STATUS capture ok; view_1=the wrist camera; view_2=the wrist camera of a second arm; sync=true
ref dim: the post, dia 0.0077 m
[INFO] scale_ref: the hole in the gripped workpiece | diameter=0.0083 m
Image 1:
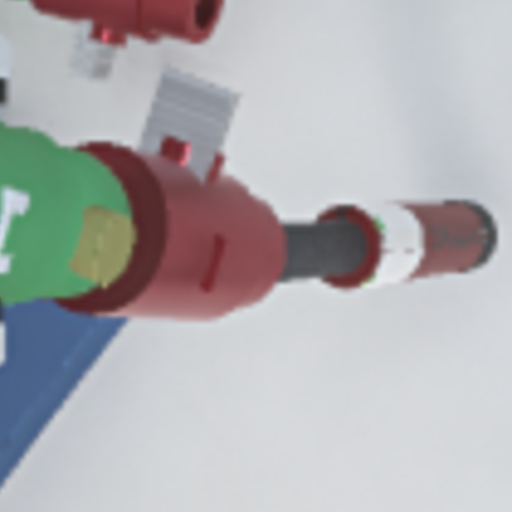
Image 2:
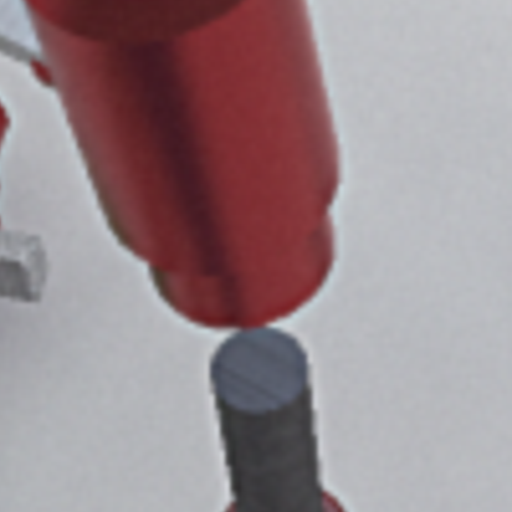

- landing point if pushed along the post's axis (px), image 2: [255, 338]
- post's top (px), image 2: [259, 368]
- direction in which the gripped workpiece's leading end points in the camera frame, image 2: [0.14, 0.49, 0.86]
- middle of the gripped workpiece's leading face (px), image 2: [243, 253]
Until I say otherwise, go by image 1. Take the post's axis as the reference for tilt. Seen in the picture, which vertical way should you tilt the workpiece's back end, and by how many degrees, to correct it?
Down, 6°
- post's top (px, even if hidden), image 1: [257, 254]
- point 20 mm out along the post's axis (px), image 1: [186, 261]
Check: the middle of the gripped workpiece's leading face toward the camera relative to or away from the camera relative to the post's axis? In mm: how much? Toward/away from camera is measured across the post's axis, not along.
2.6 mm toward
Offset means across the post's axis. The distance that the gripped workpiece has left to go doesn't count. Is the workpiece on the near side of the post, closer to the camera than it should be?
Yes
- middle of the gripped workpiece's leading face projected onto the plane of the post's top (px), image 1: [275, 246]
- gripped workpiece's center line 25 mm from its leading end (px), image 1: [136, 234]
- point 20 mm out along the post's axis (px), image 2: [238, 224]
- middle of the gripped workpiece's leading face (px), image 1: [234, 250]
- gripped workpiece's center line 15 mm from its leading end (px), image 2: [205, 127]
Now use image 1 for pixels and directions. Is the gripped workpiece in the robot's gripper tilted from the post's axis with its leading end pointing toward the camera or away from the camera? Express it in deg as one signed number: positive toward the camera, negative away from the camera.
-1
